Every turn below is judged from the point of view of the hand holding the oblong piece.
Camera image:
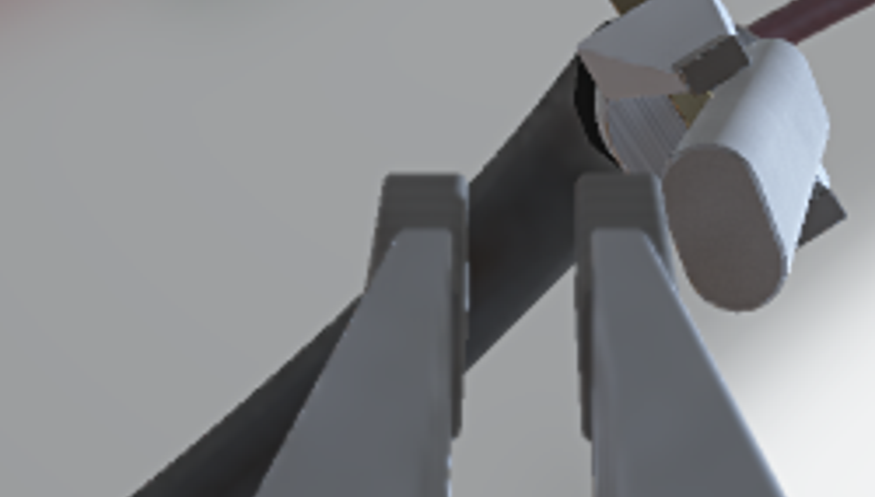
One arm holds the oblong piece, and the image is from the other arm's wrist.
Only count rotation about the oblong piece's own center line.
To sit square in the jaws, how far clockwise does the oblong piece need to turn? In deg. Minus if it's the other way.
11
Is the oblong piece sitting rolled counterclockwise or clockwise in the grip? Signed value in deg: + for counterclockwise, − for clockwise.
11
